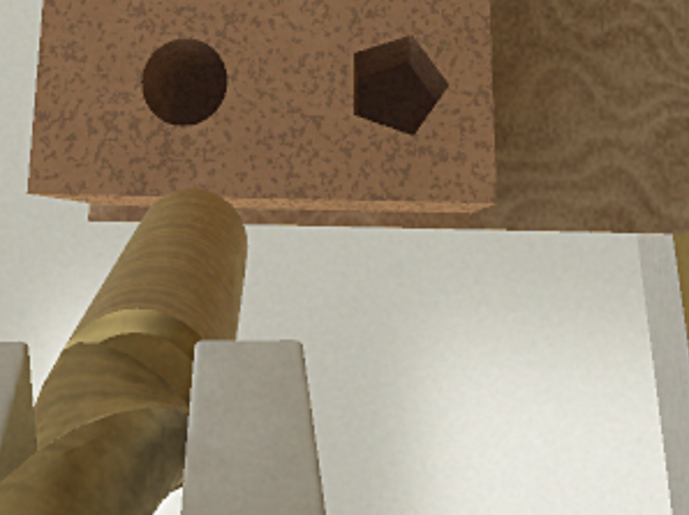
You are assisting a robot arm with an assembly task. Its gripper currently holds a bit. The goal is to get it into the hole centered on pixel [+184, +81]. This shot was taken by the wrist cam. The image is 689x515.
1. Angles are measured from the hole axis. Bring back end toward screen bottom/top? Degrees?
Toward screen top, 11°

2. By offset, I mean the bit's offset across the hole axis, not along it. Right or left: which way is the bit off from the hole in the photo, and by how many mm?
Right, 8 mm

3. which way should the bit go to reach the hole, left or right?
left

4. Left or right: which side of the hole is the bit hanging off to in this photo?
right

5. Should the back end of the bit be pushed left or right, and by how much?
Left, 4°

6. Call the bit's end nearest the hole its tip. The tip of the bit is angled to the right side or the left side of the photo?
It is angled to the left side.

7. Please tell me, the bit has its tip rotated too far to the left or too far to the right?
Too far to the left.

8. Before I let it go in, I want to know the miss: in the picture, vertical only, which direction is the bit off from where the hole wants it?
Down

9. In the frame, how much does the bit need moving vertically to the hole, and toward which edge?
22 mm, toward the top edge

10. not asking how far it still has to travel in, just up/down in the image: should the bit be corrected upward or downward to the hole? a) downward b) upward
b
